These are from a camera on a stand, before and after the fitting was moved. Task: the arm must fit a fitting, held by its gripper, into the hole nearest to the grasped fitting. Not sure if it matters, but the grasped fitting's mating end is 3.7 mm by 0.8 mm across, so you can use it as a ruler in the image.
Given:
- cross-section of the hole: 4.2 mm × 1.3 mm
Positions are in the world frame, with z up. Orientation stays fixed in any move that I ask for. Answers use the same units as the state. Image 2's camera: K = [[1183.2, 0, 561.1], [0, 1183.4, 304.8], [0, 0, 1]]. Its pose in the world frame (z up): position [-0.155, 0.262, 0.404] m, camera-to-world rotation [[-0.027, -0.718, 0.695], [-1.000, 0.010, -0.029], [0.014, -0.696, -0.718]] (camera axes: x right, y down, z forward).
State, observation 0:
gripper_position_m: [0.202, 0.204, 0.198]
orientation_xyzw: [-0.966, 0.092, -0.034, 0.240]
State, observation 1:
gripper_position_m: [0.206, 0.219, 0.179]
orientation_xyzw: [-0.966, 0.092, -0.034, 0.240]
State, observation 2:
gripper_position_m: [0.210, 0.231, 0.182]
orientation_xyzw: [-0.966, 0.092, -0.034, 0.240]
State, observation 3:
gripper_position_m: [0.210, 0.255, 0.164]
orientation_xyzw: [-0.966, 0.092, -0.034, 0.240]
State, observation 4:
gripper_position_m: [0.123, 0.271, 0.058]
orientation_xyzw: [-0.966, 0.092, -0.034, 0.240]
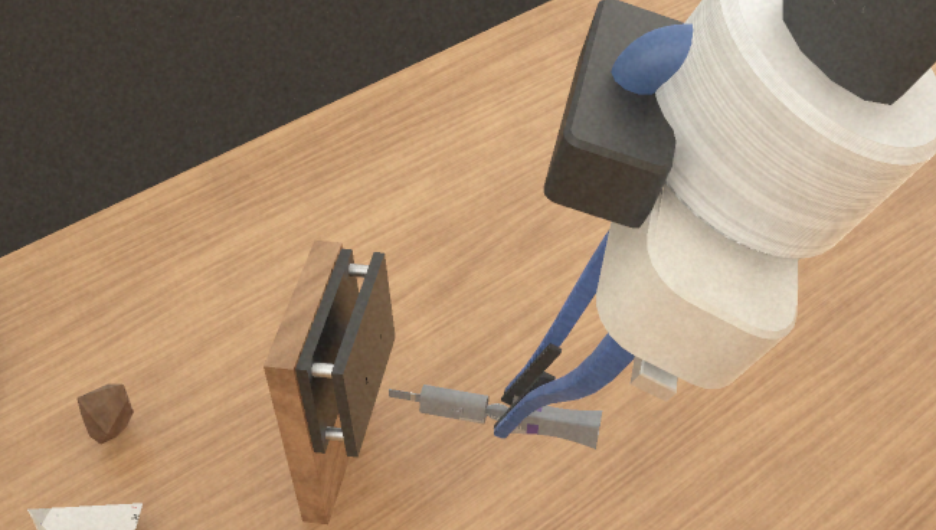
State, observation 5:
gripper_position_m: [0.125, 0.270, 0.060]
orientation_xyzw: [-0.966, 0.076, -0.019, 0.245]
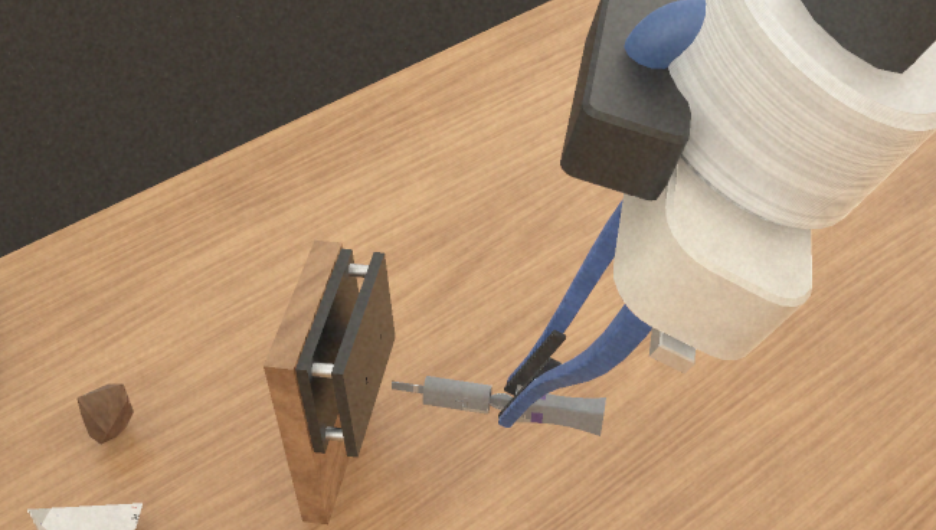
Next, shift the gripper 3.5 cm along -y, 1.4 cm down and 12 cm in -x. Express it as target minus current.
[-0.120, -0.035, -0.014]
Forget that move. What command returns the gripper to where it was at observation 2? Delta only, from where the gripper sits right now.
[0.085, -0.039, 0.122]
